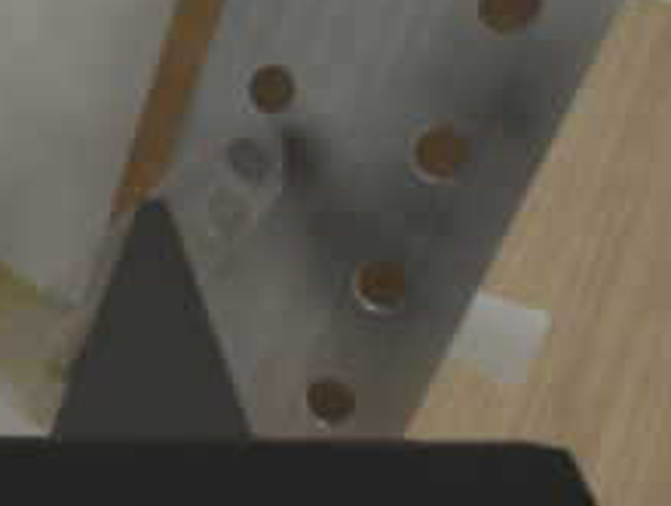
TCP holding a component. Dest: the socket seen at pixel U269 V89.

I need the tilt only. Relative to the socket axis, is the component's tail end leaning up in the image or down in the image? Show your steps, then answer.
Leading end at (262, 147)
50 mm back along its center line: (112, 298)
If it were straight, that would be at (149, 173)
The difference has a component of 131.0 px down in the image
At about 6.85 px/mm, that's 131.0 / 6.85 = 19.1 mm
Its tail end leans asin(19.1 / 50) = 22° that way, so its leading end points up in the image
Answer: down
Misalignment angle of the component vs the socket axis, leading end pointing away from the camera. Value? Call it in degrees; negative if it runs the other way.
-14
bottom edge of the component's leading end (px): (268, 168)
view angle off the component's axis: 40°
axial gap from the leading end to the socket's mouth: 10.1 mm
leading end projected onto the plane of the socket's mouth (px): (276, 144)
